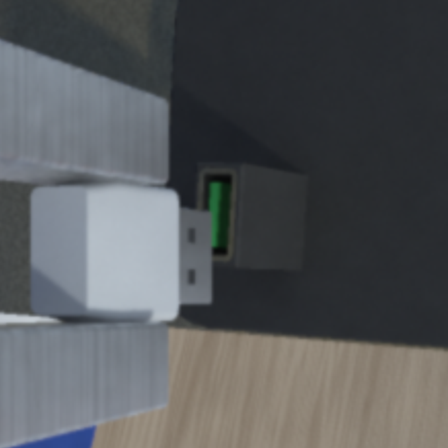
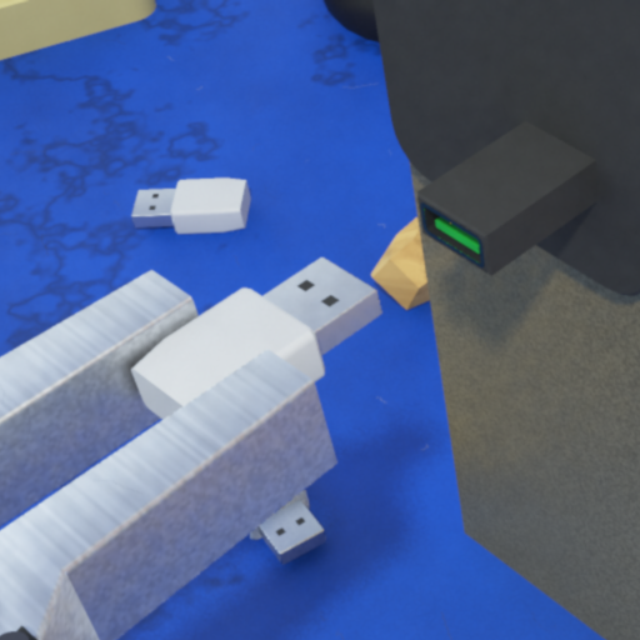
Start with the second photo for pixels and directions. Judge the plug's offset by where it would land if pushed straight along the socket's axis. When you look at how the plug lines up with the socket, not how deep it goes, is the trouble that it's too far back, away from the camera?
No
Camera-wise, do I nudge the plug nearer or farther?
farther
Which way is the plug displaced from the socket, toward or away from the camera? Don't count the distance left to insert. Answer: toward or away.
toward
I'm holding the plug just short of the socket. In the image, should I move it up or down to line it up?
down
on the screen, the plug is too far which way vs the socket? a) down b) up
b
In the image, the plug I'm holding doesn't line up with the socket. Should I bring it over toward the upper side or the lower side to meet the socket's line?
lower
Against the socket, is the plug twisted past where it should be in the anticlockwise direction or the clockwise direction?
anticlockwise
